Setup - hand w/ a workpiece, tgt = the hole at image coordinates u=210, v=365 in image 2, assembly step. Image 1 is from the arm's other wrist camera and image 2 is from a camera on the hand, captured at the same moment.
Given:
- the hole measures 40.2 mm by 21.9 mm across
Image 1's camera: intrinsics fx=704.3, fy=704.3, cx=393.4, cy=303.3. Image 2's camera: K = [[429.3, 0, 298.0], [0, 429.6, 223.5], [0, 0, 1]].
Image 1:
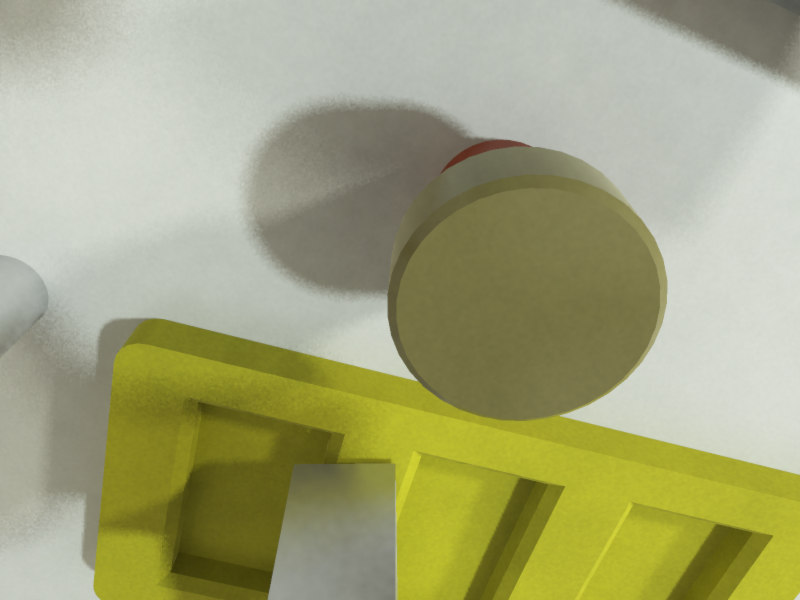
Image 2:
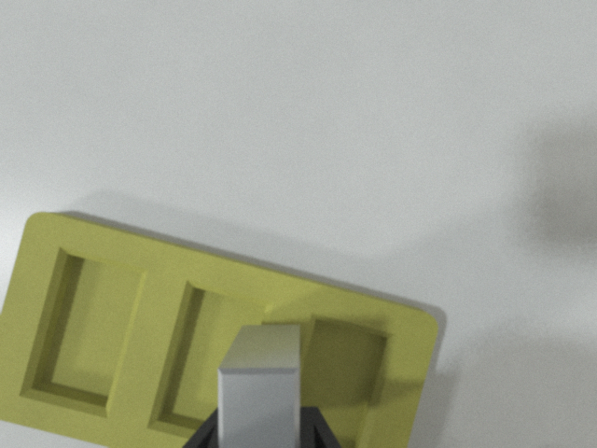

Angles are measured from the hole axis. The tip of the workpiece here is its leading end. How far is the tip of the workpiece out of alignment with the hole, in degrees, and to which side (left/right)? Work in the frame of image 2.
1.9 degrees, right

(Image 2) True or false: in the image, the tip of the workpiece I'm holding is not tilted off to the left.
True

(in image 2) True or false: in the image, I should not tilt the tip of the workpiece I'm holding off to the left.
False

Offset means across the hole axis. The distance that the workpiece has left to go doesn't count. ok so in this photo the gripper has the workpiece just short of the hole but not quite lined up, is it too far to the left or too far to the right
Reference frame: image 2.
too far to the right

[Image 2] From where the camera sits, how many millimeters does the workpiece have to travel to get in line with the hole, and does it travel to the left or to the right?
18.4 mm, to the left

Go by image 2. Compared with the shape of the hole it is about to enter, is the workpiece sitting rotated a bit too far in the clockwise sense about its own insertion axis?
No
